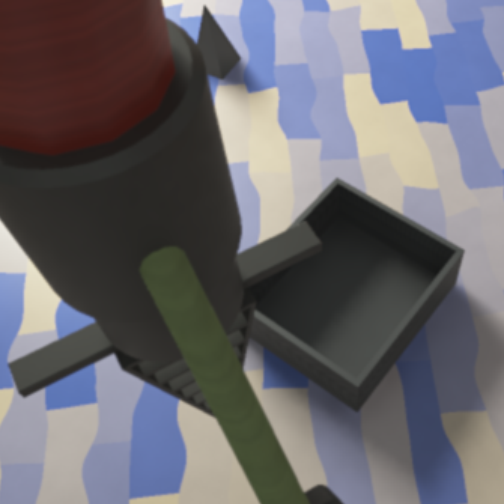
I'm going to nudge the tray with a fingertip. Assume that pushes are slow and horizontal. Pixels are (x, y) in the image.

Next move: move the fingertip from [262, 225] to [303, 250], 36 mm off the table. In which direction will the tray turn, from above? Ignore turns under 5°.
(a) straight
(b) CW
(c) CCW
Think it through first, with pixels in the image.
In the image, it goes mostly right.
The center of mass is at [346, 293]. Projected to the push's height, it's at [346, 277].
The push's line passes through the center of mass.
Pushing right, through the center of mass, slides it with almost no turn.
Answer: a
